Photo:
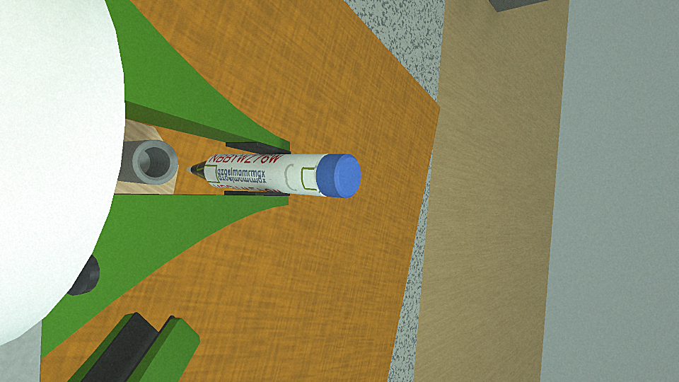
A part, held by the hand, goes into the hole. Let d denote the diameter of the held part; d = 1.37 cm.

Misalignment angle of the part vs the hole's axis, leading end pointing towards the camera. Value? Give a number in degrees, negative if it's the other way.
+3

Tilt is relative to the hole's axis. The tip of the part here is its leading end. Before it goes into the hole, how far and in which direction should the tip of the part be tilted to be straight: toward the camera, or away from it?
3° away from the camera

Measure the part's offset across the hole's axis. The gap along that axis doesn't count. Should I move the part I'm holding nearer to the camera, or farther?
I should move it nearer.

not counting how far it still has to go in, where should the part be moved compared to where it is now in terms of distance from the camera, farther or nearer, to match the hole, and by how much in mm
nearer, 5.5 mm

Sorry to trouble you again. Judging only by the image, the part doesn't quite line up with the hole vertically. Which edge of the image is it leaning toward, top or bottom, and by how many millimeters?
Bottom, 2.8 mm
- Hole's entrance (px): [156, 162]
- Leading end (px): [187, 169]
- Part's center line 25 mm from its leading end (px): [221, 170]
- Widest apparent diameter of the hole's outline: 31 px
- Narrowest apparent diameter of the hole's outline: 30 px
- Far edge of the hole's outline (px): [171, 163]
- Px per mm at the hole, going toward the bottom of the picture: 2.1
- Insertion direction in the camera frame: [-0.76, -0.05, 0.65]
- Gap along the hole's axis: 18.6 mm
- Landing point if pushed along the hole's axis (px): [168, 168]
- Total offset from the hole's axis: 6.2 mm
